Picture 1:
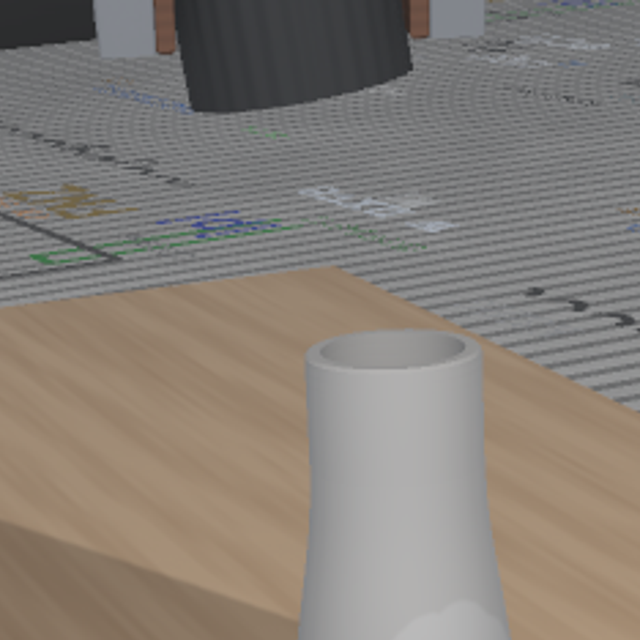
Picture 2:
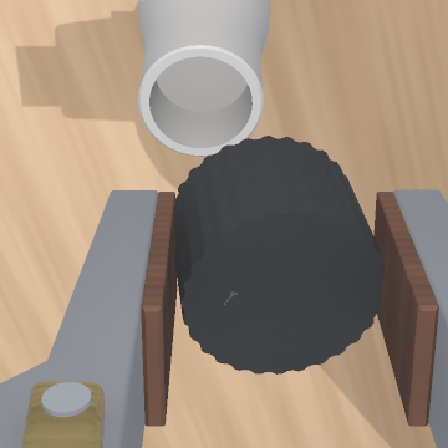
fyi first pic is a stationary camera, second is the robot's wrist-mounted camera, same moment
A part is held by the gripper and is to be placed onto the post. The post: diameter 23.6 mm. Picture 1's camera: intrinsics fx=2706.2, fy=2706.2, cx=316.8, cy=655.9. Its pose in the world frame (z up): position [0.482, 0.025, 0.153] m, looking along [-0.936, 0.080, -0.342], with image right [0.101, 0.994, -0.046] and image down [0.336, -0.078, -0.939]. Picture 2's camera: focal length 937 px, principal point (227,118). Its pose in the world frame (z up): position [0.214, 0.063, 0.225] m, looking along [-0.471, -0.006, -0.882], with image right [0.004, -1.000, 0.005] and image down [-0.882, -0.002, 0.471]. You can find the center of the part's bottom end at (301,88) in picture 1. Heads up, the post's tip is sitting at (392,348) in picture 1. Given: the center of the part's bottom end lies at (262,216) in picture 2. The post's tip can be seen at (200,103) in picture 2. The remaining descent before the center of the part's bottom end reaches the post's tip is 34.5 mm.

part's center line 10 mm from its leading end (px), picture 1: (287,10)
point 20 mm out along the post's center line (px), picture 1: (387,198)
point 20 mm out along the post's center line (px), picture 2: (198,157)
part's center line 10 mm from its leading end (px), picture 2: (273,255)
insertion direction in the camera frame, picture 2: [0.00, -0.47, 0.88]
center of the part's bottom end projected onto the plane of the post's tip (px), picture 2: (255,113)
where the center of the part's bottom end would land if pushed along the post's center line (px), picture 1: (314,350)
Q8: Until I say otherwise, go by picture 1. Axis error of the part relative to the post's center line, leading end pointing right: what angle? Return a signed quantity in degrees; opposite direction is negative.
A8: 7.6
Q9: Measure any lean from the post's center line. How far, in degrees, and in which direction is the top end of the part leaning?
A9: 7.6° to the left
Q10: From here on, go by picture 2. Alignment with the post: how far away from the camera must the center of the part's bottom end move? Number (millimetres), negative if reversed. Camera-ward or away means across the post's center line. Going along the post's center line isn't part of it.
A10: -2.1
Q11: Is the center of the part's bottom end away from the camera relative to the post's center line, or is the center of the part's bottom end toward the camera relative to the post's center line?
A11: away
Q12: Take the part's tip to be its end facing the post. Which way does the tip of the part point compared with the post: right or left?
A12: Left
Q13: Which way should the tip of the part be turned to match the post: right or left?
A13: Right
